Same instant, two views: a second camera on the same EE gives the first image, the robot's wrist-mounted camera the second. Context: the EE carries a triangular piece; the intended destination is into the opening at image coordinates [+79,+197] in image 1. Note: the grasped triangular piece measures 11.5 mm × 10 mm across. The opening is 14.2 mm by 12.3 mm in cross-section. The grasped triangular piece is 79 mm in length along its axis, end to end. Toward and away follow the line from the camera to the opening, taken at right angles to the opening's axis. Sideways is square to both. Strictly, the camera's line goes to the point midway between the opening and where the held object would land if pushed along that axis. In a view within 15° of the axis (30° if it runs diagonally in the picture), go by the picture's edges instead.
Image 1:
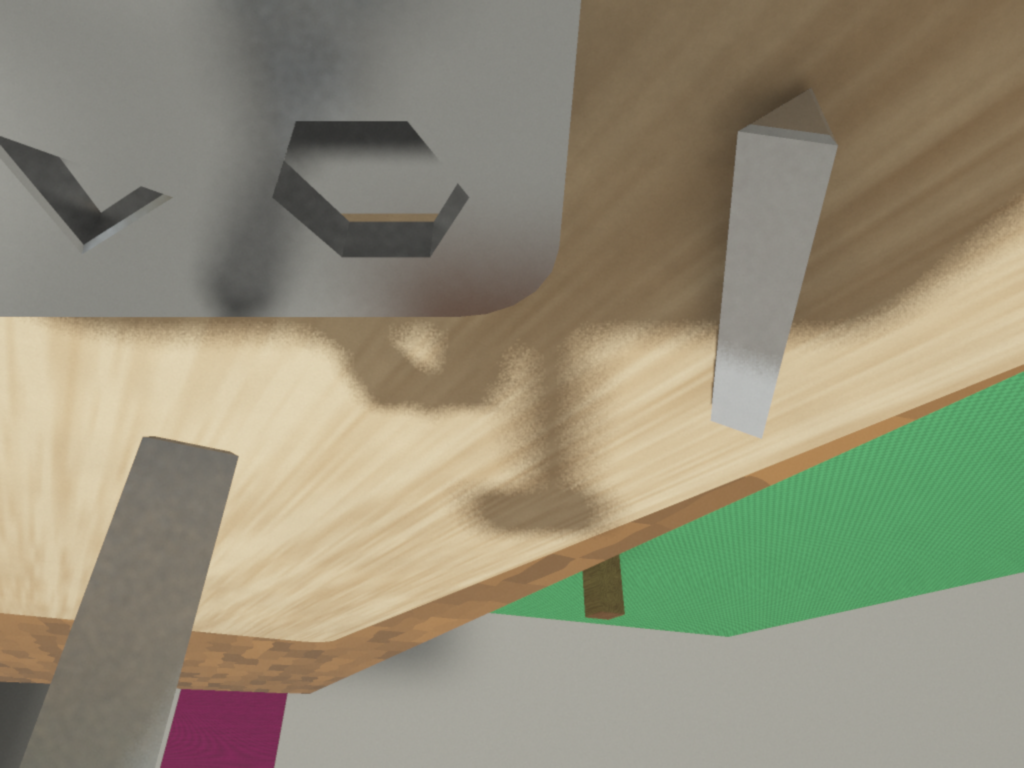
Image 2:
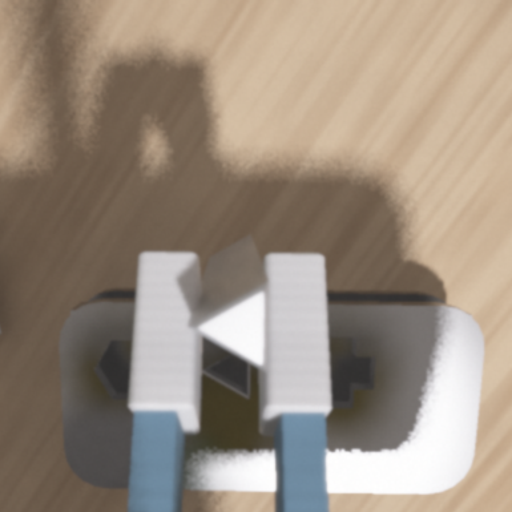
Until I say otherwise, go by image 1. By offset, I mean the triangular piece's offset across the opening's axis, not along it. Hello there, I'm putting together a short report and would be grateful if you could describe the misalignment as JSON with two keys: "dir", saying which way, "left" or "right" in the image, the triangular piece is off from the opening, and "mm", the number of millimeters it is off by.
{"dir": "right", "mm": 19.6}
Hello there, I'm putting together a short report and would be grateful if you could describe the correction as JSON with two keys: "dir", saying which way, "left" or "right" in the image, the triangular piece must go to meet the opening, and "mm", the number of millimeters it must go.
{"dir": "left", "mm": 19.6}
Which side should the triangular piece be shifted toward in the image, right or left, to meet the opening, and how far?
Left, 19.6 mm
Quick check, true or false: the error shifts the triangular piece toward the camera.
False
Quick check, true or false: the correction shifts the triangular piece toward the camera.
True
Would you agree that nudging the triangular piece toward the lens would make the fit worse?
No
